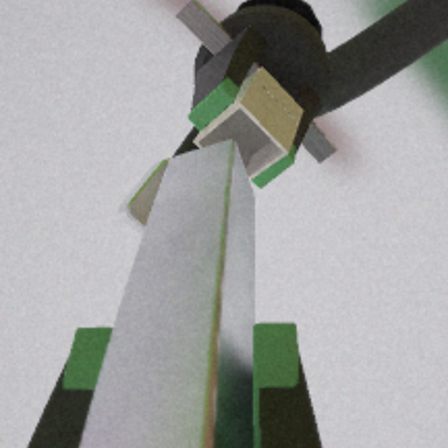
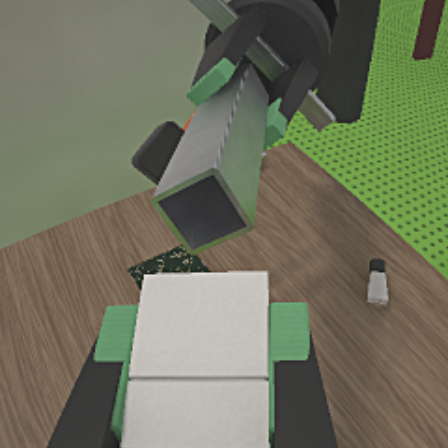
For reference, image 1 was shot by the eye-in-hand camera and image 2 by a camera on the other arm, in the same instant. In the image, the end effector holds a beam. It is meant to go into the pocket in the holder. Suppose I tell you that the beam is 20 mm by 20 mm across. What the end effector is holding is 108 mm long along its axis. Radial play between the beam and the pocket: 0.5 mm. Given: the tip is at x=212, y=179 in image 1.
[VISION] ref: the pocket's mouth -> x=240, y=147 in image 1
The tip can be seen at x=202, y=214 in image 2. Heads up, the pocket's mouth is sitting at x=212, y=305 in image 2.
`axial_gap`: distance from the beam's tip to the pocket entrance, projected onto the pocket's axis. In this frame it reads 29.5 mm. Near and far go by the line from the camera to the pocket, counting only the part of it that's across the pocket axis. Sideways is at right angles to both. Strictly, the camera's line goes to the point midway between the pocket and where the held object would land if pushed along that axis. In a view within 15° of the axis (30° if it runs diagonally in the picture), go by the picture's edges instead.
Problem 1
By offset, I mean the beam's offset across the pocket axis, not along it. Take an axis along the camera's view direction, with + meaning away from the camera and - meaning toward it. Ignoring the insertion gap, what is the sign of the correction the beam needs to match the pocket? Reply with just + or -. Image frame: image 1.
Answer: +

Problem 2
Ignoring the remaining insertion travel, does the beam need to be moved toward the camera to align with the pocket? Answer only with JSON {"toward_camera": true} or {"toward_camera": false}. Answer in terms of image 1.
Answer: {"toward_camera": false}

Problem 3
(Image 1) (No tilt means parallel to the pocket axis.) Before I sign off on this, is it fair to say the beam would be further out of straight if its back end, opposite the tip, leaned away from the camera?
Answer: No

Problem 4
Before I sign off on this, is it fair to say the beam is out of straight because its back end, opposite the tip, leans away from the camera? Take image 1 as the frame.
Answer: No

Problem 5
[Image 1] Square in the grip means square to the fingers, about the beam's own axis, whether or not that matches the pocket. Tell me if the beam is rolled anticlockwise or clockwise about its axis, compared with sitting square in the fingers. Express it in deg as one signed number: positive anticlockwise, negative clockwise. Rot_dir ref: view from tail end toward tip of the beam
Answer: 15

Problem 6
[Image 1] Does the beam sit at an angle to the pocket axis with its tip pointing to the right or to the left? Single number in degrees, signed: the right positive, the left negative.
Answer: -8

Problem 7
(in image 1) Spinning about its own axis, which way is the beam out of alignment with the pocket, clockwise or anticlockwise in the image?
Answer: It's out clockwise.

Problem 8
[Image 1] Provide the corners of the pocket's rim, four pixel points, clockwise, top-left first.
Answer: x=197, y=142, x=240, y=107, x=283, y=152, x=240, y=183

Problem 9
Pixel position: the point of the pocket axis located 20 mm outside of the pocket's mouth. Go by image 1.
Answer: x=224, y=179

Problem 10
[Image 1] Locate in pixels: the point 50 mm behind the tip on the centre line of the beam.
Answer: x=196, y=280

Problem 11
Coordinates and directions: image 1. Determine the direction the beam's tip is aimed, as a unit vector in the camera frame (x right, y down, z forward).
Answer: [-0.03, -0.61, 0.79]

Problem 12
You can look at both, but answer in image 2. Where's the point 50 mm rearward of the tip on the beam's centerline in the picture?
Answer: x=225, y=137

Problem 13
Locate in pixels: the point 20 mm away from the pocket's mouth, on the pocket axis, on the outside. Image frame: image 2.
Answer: x=217, y=232

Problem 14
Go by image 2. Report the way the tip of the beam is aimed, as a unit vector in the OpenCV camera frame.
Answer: [-0.02, 0.64, -0.77]

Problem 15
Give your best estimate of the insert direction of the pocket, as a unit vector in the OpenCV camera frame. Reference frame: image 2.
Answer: [0.02, 0.82, -0.57]

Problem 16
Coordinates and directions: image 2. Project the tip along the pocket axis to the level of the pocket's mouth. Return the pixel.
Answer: x=191, y=315

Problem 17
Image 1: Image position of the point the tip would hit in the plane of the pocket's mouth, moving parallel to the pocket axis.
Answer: x=237, y=131

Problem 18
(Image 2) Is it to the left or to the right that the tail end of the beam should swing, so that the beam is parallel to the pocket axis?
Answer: Left

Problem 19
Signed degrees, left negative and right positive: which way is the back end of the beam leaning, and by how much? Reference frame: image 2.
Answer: +5°
